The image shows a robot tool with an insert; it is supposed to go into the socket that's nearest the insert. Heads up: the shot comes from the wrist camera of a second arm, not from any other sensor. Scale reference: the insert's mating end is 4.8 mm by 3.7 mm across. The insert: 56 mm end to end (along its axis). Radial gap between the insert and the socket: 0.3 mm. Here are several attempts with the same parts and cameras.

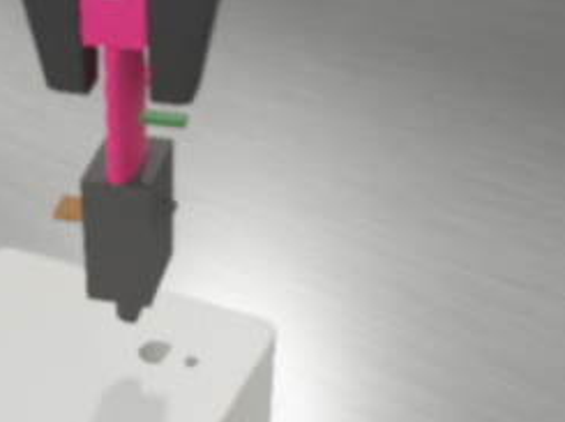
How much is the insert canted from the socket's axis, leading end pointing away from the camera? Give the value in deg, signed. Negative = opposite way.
-1

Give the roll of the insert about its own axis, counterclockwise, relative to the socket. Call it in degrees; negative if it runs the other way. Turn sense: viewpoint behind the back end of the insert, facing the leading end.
12

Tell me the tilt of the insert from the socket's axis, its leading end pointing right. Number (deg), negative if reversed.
-1

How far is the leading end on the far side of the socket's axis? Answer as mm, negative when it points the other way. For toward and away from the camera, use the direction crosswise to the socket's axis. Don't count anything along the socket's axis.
0.3

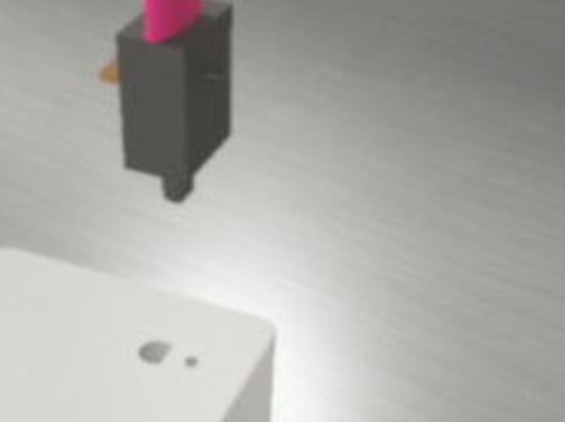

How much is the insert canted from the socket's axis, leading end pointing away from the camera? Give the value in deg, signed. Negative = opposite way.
1

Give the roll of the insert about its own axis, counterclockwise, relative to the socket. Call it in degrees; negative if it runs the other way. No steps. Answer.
-2

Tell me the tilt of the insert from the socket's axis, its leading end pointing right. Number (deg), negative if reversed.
1

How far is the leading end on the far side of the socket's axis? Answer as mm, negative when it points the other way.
3.0

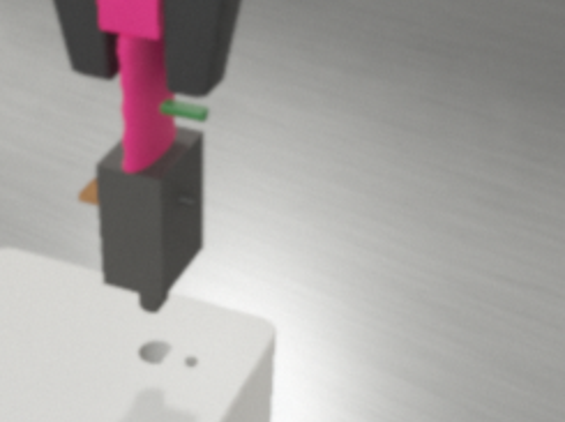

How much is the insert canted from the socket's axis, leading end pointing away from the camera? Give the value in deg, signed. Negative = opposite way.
0

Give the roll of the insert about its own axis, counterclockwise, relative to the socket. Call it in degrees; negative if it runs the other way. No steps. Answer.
0

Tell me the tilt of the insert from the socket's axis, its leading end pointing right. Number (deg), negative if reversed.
0

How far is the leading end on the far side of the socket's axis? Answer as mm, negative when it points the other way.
0.0

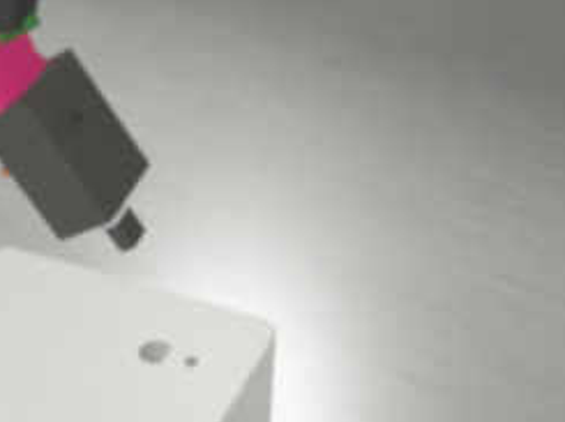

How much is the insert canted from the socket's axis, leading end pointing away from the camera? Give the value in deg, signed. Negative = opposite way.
-11

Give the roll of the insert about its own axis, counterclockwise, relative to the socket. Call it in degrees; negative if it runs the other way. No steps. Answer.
3

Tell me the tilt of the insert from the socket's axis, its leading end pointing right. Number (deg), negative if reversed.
31

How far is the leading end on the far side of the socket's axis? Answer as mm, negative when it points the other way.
-2.8

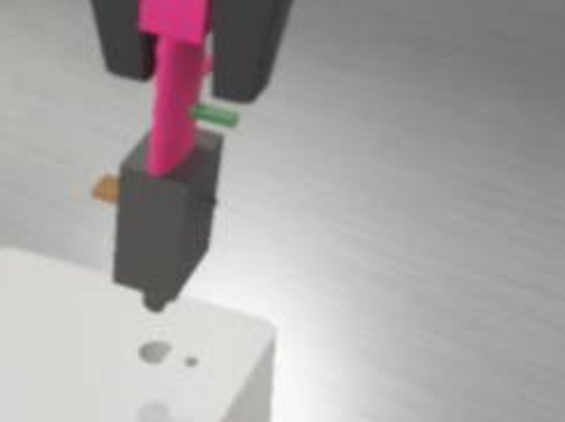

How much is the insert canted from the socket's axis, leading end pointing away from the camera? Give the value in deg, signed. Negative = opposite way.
2

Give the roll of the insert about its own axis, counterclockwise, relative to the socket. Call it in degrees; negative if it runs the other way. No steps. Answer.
3

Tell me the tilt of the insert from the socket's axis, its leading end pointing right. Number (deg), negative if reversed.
-5

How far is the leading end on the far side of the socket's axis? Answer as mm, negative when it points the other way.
-1.4

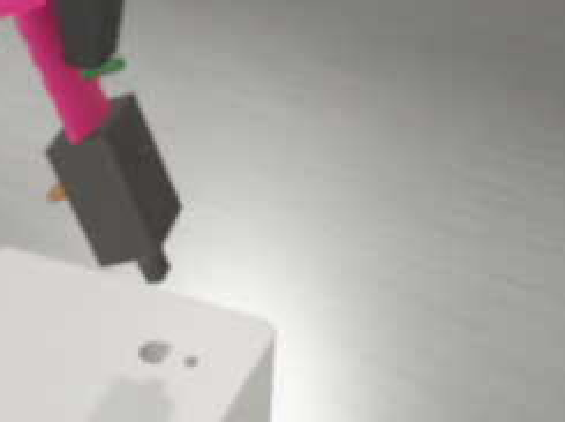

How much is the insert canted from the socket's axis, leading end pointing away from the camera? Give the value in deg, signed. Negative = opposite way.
-8

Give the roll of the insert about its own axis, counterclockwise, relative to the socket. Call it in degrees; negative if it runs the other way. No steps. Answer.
10

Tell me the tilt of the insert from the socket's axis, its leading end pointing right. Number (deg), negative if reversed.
20

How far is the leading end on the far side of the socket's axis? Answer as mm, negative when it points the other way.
4.0
